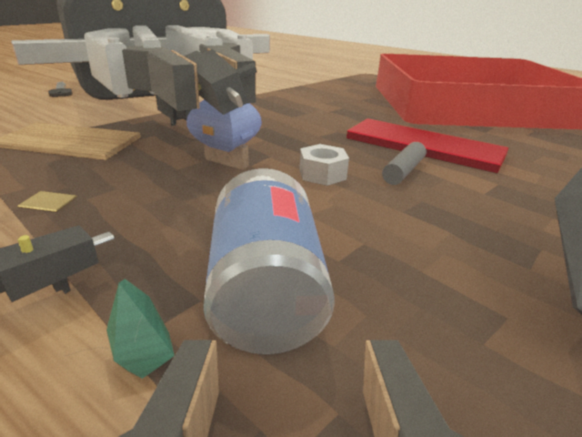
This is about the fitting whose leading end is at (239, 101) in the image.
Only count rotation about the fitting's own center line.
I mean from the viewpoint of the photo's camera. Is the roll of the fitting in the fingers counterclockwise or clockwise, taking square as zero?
Counterclockwise
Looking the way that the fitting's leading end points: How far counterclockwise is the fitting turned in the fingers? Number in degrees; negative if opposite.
-19
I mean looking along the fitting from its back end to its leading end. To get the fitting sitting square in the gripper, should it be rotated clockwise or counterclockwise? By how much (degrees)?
Counterclockwise, 19°
